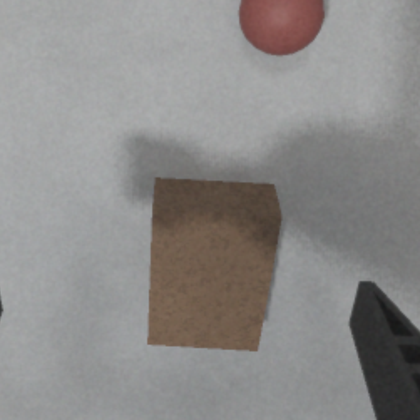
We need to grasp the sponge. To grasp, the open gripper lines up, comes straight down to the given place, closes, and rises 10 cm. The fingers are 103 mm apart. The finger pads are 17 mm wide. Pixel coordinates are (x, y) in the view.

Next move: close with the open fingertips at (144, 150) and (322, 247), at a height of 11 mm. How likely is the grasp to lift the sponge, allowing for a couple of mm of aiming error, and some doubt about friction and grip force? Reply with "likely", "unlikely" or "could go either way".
unlikely
